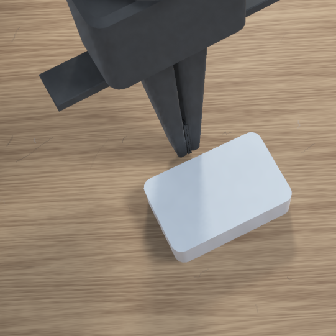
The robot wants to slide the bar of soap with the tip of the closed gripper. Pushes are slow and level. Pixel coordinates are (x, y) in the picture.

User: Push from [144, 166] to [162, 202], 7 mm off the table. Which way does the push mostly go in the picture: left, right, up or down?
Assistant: down

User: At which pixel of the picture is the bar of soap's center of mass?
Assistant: [218, 196]

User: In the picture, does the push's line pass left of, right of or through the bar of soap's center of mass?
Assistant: Left of it

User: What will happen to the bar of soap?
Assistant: It slides, and turns counterclockwise by about 20° (seen from above).
